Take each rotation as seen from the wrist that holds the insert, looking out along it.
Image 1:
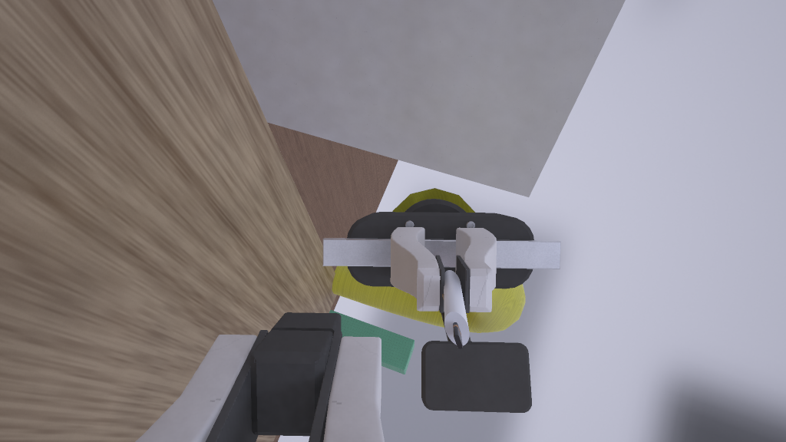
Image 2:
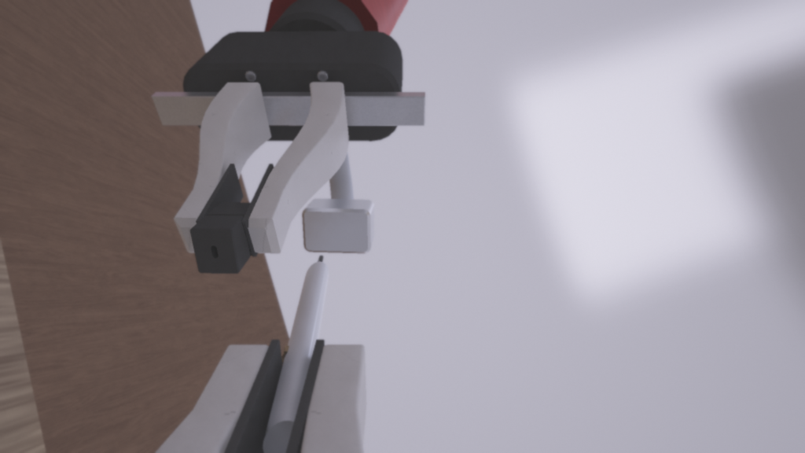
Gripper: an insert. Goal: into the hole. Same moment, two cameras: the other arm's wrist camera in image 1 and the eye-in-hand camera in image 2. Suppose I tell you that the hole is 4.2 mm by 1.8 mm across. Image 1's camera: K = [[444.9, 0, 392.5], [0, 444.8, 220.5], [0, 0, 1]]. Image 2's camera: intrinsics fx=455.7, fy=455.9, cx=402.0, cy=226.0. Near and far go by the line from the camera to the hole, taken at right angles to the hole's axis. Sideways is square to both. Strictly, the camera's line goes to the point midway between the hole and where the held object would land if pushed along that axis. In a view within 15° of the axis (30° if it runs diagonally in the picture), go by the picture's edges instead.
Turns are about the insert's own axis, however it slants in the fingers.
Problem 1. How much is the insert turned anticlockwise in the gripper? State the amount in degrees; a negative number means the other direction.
-21
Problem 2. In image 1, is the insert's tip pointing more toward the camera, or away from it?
Toward
